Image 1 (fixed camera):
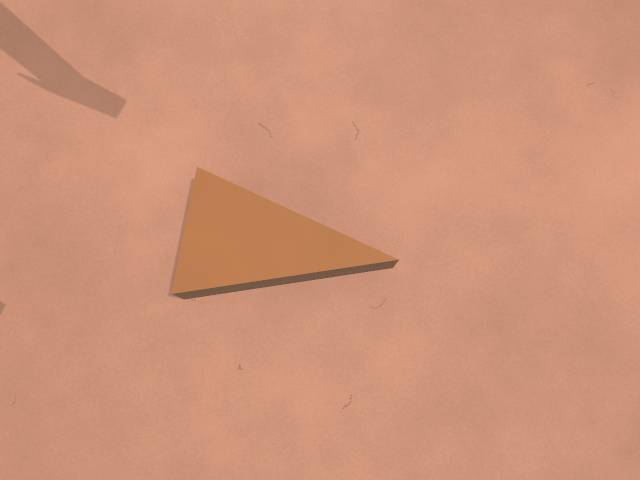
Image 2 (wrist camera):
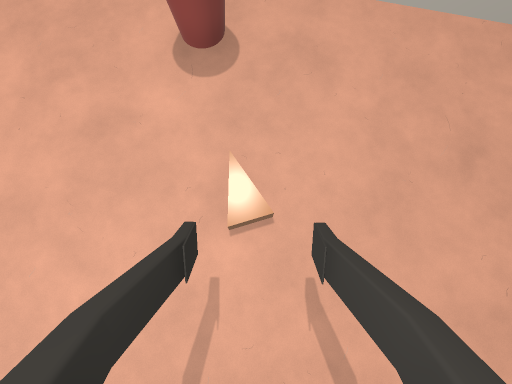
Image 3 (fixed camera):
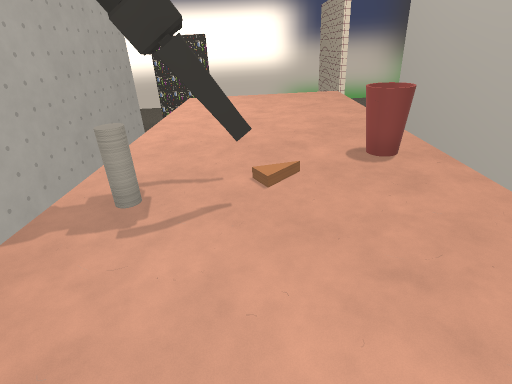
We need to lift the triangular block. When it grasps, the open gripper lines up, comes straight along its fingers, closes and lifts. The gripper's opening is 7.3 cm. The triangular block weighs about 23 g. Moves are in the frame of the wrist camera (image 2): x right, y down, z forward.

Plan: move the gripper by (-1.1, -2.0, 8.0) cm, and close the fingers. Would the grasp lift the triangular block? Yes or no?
Yes

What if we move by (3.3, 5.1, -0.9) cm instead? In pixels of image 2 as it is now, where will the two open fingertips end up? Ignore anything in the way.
(249, 326) and (370, 327)

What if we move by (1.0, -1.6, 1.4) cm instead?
(215, 211) and (323, 212)

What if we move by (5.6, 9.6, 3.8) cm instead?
(280, 356) and (376, 356)

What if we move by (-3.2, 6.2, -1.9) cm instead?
(133, 352) and (262, 353)

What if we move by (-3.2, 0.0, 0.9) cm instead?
(150, 236) and (261, 236)

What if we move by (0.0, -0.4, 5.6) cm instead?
(210, 222) and (299, 222)

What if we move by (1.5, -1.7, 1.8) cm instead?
(224, 208) and (329, 209)
